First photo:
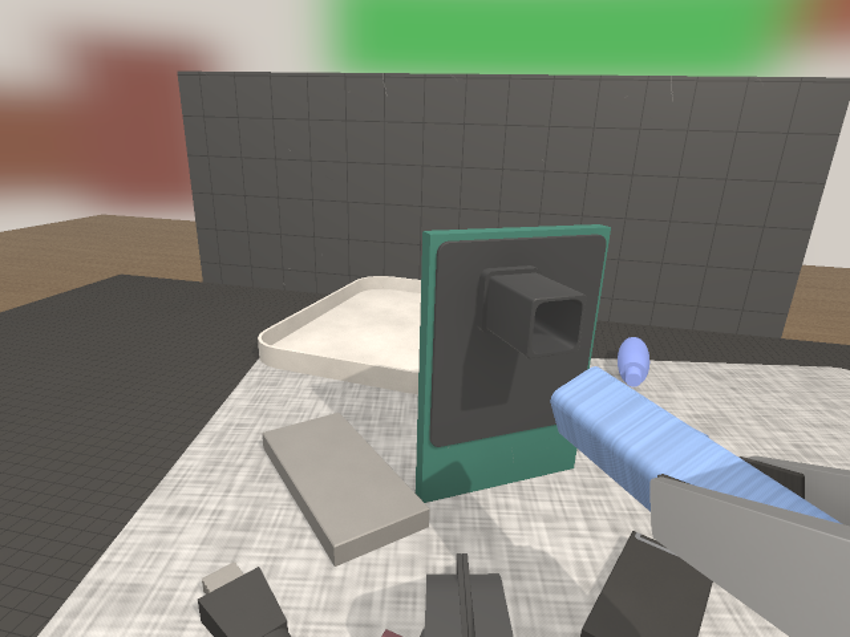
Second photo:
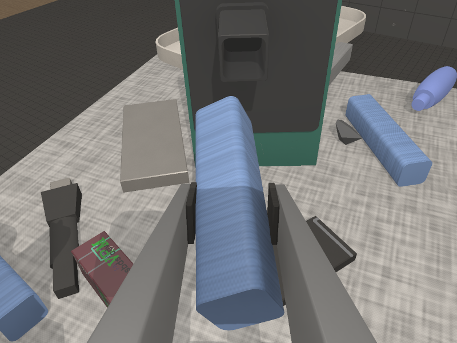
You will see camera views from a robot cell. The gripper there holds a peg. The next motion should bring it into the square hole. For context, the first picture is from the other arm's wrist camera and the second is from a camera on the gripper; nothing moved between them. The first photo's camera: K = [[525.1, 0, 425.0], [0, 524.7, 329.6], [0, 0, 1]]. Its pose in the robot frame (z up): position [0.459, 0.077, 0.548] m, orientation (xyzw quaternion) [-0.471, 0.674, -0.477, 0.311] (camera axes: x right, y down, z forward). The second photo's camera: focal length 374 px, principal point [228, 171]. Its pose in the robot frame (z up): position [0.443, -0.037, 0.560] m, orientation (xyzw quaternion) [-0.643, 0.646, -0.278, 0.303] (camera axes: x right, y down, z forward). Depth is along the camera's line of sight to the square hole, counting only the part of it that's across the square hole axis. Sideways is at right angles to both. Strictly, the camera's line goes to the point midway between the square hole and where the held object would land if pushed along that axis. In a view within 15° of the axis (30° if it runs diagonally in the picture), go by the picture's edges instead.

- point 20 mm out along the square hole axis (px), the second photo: [244, 78]
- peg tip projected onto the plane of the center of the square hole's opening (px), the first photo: [531, 365]
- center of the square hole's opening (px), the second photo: [243, 59]
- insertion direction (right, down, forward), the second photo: [0.01, -0.66, 0.75]
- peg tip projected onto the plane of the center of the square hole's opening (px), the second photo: [225, 87]

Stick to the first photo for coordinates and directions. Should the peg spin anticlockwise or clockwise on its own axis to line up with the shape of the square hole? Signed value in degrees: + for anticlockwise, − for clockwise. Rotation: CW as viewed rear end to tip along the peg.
-24

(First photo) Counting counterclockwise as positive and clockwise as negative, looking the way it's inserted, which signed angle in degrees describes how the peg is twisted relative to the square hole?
24°

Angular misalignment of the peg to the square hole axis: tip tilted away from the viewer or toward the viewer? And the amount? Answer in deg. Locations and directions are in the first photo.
5 deg toward
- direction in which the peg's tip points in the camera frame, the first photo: [-0.43, -0.39, 0.82]
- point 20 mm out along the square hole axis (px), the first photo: [590, 345]
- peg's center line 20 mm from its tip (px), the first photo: [623, 433]

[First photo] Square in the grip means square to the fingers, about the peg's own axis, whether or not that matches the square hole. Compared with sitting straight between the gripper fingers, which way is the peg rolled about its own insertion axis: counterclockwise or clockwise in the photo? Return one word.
counterclockwise

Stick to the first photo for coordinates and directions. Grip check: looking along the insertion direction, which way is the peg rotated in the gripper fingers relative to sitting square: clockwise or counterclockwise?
Counterclockwise
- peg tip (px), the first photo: [579, 401]
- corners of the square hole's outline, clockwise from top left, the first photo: [536, 302], [583, 298], [576, 349], [530, 355]
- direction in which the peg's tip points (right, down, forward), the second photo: [-0.06, -0.71, 0.71]
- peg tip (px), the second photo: [223, 120]
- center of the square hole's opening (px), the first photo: [557, 326]
